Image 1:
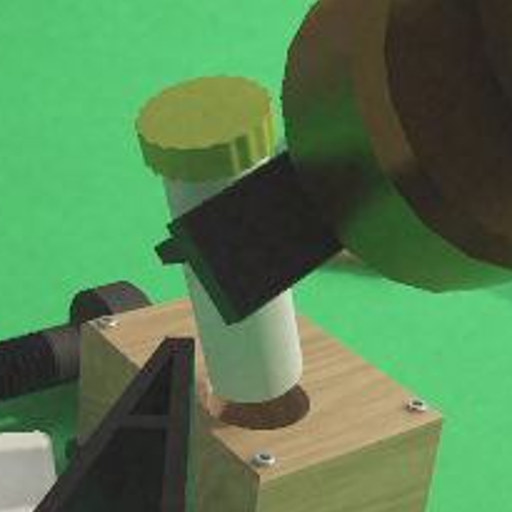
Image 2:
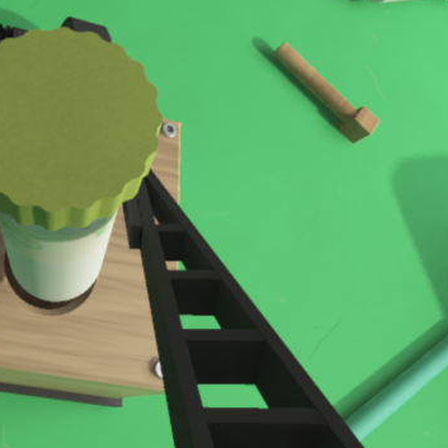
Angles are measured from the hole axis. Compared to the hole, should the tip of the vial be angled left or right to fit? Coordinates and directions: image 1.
Left.

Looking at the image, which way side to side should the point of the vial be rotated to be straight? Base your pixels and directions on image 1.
Left

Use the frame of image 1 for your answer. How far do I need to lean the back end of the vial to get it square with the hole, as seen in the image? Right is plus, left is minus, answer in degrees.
13.0°

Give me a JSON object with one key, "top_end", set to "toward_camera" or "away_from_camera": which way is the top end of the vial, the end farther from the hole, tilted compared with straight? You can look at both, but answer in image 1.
{"top_end": "toward_camera"}

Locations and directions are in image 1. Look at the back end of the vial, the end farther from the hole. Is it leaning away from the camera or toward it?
Toward it

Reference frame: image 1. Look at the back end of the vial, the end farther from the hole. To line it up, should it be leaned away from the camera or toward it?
Away

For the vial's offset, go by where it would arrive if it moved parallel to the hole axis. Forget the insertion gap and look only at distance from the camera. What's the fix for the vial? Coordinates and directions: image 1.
Move it away from the camera.

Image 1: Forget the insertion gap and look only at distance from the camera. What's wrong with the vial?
Too close to the camera.
